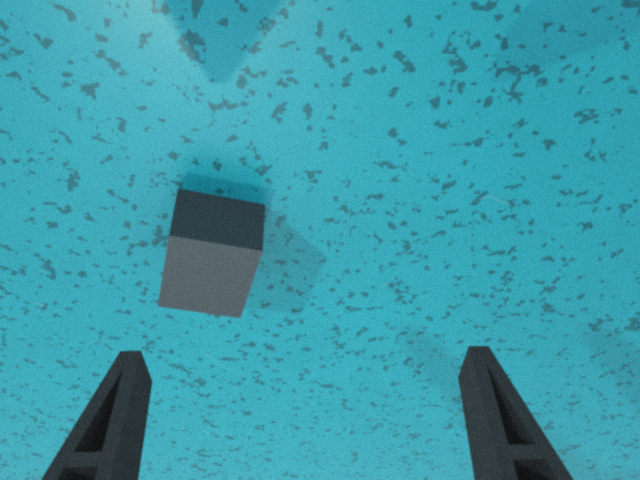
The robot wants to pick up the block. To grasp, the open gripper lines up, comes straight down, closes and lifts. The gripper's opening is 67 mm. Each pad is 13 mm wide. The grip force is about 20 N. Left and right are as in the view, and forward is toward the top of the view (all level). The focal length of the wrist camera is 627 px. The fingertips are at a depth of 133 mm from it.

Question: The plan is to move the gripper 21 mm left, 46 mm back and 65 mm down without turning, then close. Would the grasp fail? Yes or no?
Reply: No
